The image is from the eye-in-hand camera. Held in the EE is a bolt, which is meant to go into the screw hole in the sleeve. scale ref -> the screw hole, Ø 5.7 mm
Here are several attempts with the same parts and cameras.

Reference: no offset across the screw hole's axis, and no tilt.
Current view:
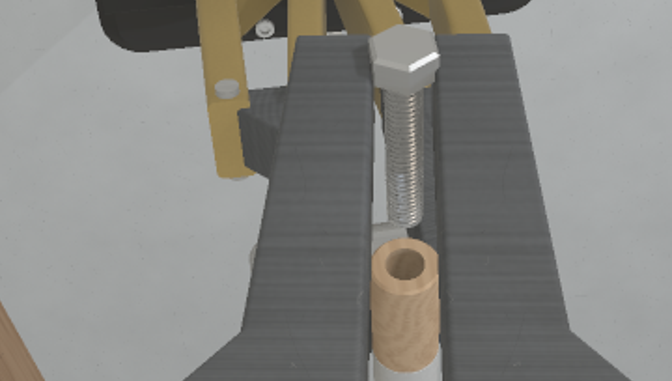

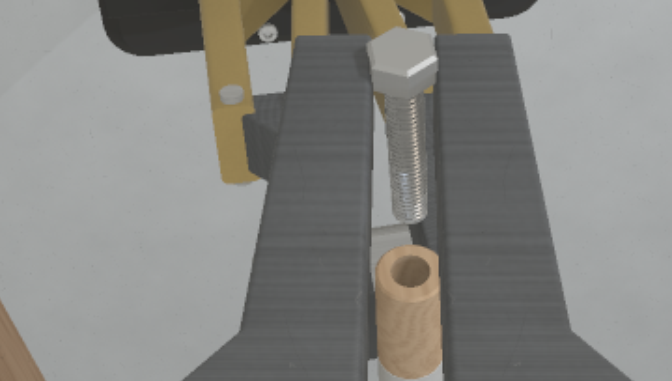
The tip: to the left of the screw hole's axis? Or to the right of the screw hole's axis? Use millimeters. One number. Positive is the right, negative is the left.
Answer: 0.0
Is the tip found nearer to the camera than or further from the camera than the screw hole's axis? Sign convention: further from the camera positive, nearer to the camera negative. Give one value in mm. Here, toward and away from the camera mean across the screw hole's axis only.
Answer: 1.3
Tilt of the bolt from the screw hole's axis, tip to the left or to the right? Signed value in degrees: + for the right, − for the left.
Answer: 2
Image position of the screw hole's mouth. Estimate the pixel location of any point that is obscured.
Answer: (410, 271)
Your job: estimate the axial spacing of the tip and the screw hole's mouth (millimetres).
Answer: 11.4 mm

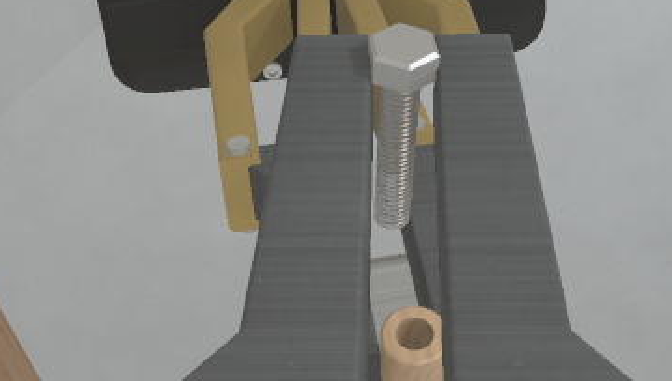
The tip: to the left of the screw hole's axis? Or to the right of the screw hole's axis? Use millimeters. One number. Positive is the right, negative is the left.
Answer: -3.1
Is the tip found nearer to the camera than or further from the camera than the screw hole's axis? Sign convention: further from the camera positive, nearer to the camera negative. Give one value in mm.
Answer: 3.1
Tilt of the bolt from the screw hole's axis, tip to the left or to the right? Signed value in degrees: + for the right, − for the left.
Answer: -3
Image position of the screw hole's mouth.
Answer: (414, 333)
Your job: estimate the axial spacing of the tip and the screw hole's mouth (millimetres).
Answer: 22.2 mm

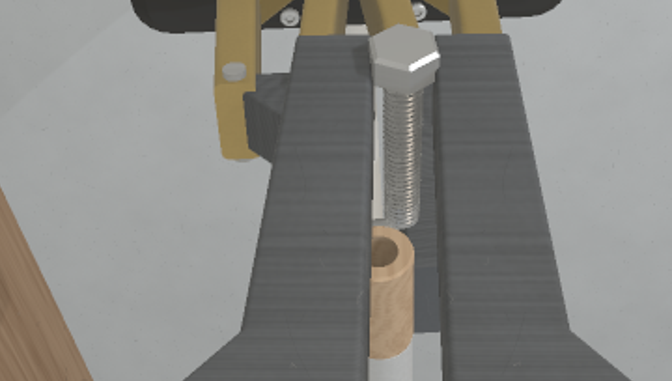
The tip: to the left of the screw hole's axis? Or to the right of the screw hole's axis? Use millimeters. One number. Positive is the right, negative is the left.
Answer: 3.2
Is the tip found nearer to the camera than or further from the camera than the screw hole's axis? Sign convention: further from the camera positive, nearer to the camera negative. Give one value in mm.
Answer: -2.7
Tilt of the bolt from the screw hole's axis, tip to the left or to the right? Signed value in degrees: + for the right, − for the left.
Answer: -1
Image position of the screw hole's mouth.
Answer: (378, 251)
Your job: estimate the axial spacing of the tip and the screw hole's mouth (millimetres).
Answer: 10.8 mm

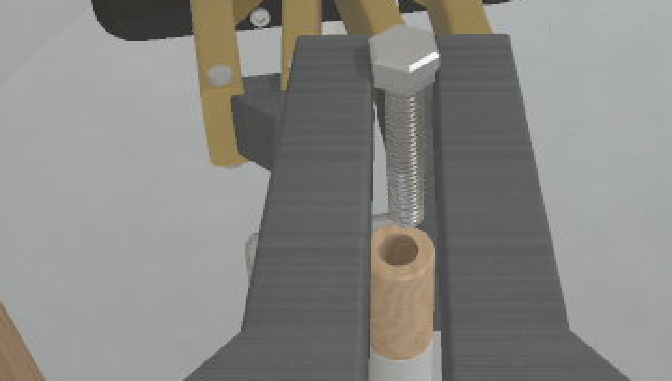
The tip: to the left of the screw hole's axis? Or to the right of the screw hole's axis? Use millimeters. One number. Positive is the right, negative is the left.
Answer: 1.2
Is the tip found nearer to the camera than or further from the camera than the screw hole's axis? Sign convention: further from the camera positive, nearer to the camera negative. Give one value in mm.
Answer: 0.2
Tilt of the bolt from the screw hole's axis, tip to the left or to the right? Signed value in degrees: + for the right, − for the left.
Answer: 0
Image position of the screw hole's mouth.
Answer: (398, 249)
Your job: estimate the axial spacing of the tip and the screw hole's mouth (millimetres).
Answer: 7.2 mm

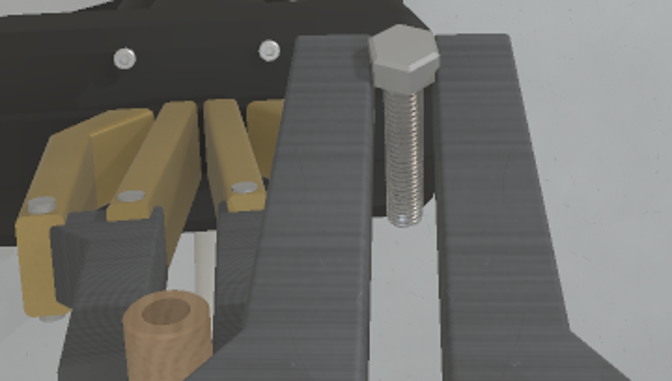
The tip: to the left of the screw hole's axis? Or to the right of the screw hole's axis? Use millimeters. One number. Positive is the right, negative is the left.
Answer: 30.6
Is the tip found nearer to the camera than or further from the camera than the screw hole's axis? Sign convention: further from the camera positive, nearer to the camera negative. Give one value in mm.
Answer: 15.7
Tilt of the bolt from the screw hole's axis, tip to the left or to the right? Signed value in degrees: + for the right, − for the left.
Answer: 3
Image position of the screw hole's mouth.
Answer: (166, 311)
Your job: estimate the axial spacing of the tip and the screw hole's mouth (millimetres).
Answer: 2.4 mm

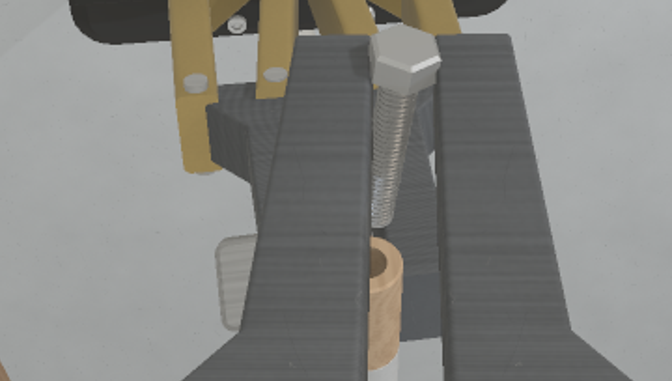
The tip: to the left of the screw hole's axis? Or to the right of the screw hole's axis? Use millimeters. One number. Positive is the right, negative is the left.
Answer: 0.9
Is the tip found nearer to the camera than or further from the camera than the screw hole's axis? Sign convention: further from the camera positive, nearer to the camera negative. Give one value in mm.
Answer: -0.6
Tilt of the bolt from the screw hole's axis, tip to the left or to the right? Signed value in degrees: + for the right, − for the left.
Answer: -6
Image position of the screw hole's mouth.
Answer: (367, 262)
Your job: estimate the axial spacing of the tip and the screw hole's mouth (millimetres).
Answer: 10.8 mm

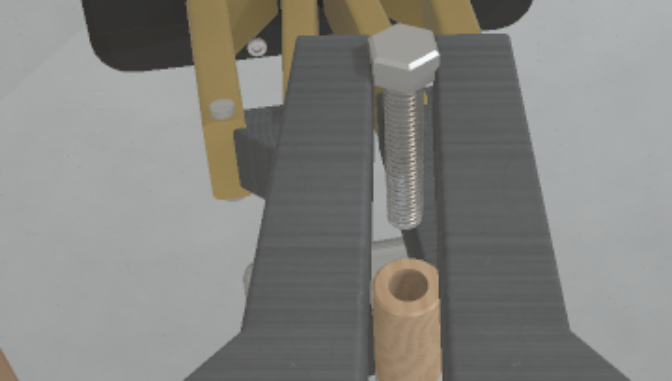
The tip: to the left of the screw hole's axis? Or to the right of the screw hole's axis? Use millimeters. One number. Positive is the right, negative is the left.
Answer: -0.4
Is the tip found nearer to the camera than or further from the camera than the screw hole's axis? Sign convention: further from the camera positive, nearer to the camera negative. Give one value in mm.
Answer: 2.6
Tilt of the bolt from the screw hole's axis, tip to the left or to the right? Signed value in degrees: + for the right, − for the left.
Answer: 0
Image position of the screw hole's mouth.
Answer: (408, 285)
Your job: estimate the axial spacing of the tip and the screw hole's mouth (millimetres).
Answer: 11.2 mm
